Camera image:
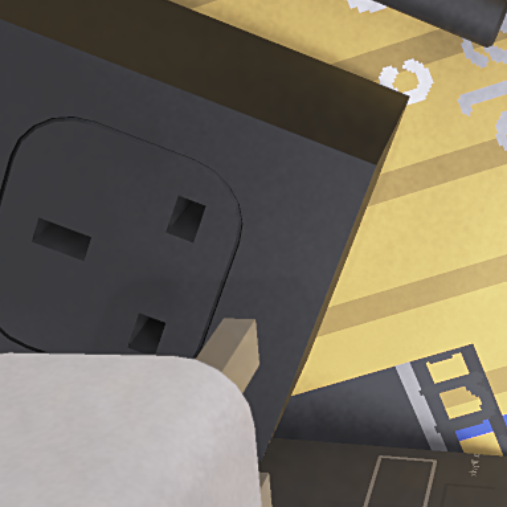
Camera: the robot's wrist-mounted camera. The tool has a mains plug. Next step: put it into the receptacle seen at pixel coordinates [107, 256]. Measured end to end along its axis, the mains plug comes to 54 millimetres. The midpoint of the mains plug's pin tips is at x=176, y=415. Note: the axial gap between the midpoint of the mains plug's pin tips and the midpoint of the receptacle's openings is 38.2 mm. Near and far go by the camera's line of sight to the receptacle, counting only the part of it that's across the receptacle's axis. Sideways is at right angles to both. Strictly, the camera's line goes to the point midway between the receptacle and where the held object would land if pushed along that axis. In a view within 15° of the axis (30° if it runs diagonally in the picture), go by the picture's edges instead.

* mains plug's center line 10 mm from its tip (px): x=147, y=459
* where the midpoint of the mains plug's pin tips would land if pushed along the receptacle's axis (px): x=256, y=281

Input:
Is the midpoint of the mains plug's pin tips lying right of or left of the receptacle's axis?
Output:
right

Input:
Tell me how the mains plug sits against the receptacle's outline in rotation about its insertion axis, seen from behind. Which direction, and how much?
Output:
Counterclockwise, 23 degrees

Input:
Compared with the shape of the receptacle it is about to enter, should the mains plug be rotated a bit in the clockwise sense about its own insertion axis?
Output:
Yes

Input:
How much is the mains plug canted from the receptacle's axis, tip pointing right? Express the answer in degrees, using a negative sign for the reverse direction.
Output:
2

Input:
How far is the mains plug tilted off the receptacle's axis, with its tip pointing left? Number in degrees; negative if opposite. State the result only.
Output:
-2
